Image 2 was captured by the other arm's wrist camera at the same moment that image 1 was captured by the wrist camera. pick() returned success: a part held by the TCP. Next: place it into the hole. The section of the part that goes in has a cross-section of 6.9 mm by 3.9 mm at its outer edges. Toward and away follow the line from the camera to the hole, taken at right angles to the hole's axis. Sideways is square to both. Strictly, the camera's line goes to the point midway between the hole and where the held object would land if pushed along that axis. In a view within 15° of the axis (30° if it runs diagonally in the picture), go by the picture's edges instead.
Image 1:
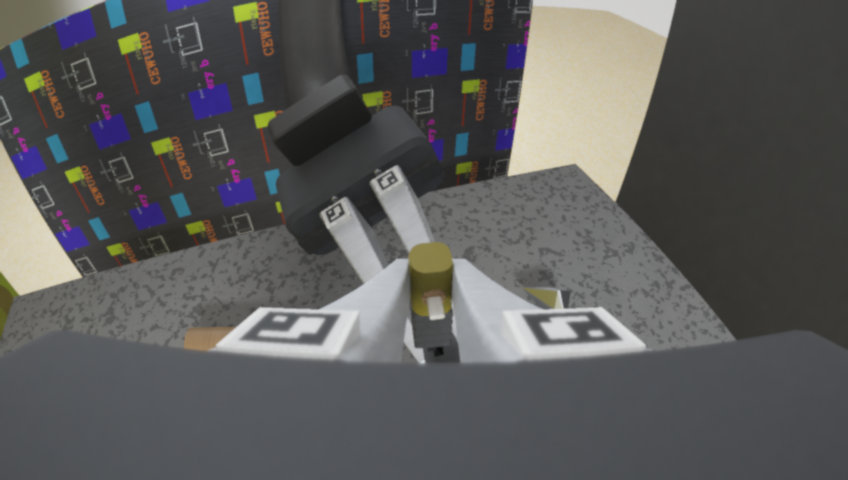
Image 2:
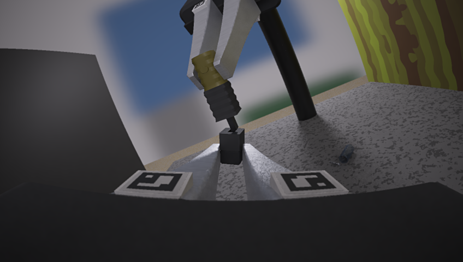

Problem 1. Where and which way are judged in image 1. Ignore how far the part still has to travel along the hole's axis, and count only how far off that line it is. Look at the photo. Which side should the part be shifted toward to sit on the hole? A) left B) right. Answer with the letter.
B

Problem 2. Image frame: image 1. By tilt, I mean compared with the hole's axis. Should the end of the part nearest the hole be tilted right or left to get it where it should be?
right

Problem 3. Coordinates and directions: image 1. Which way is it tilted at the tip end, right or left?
left

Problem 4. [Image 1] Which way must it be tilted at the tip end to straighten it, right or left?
right

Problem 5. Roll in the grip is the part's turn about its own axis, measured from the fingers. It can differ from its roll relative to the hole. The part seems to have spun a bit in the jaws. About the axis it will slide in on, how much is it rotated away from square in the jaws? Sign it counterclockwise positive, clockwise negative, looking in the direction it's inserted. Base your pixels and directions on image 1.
7°

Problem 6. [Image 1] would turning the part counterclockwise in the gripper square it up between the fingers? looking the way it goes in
no

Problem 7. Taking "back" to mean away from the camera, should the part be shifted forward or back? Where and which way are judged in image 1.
forward

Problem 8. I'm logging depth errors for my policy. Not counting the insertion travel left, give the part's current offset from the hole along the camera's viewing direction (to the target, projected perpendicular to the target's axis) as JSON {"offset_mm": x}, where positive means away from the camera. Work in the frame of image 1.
{"offset_mm": 2.9}

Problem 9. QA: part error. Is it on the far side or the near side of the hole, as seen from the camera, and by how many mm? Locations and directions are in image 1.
Far side, 2.9 mm
